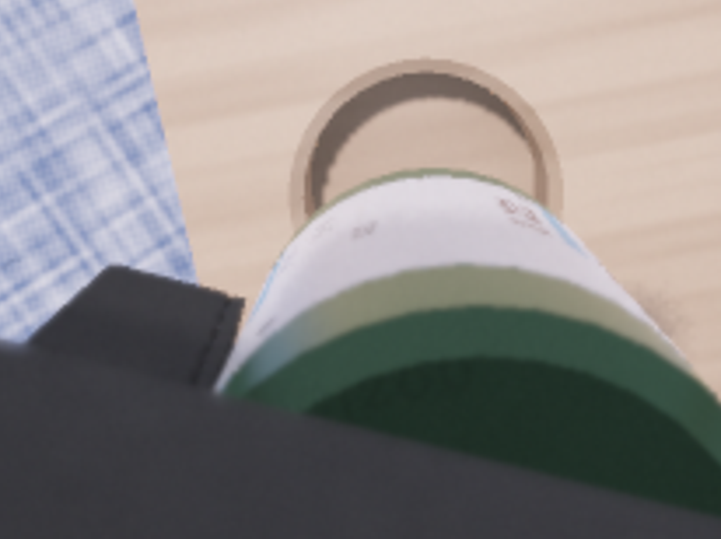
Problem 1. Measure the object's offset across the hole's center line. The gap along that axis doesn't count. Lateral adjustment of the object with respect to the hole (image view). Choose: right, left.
Right
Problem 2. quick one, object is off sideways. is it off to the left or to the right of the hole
to the left
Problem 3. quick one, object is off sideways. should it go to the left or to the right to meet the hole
to the right
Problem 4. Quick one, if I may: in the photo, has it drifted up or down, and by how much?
Down, 5 mm
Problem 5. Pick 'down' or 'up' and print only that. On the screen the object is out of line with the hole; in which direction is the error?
down
